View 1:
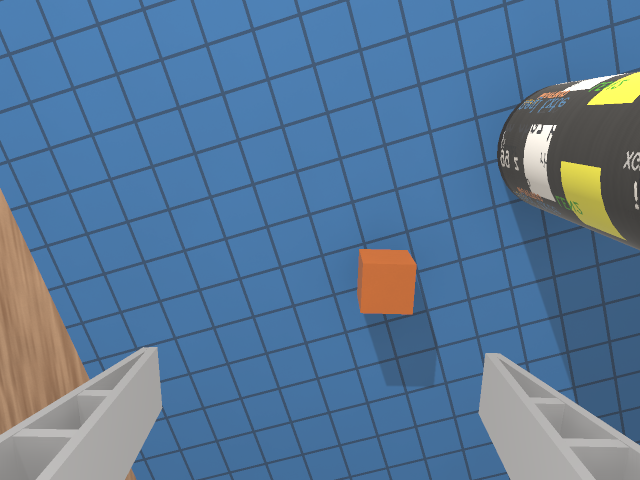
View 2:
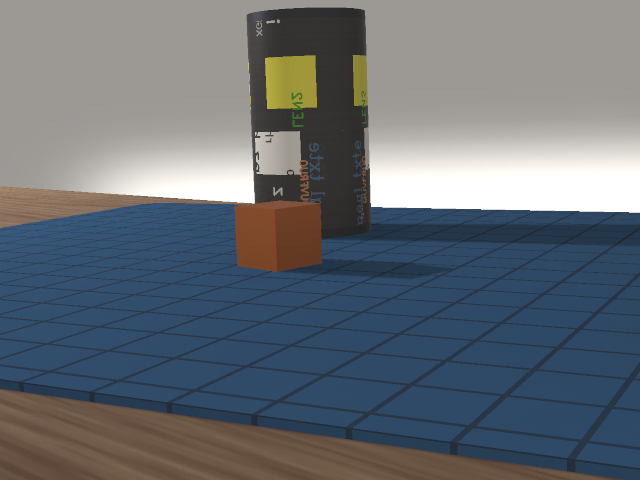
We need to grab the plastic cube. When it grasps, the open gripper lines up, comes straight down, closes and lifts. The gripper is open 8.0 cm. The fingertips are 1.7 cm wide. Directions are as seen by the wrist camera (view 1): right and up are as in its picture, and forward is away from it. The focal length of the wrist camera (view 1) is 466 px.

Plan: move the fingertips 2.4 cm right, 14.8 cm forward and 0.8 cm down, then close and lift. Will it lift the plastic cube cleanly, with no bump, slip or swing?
No

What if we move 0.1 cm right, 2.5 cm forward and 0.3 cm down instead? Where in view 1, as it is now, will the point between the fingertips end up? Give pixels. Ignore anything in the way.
(323, 364)

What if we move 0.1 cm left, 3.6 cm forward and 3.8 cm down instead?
(318, 462)

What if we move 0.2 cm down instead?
(320, 390)

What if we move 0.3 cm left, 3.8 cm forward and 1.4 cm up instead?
(311, 302)

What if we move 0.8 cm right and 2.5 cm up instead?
(351, 281)

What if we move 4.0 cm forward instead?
(320, 344)
